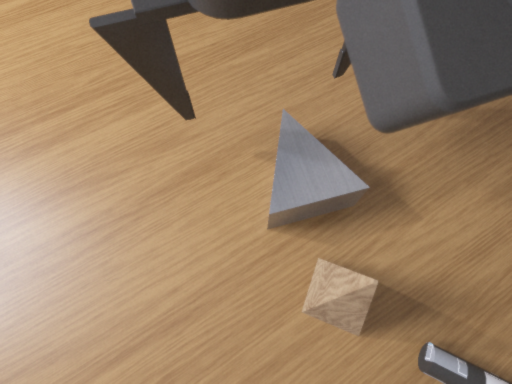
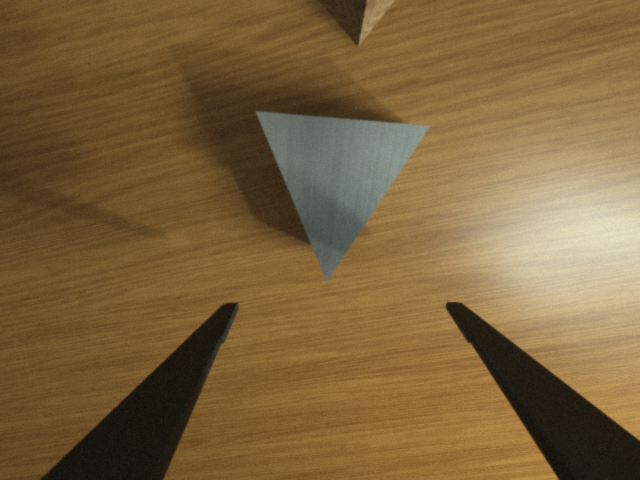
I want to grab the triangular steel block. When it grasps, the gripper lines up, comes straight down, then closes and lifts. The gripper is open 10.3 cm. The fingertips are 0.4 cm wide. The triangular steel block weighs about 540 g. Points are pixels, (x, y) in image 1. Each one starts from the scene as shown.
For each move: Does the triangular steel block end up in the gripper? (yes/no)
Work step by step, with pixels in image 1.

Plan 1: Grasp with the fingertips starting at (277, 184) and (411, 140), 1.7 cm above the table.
Way in: a finger hits the triangular steel block at (277, 173).
Answer: no

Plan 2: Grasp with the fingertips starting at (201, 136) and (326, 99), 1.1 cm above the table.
Way in: clear.
Between the pads: nothing. They close 1.0 cm to the side of it.
Answer: no
